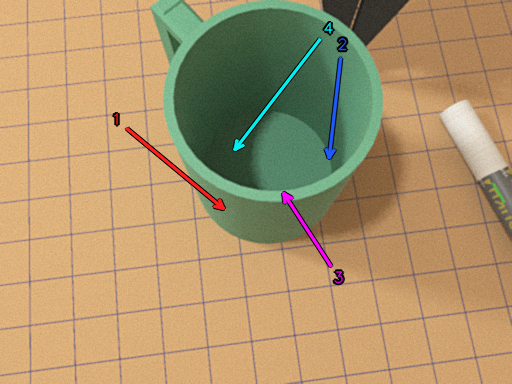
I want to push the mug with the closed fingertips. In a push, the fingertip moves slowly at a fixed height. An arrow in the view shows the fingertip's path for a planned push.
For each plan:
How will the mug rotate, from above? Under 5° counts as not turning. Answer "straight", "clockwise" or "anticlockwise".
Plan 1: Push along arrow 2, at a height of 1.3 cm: clockwise
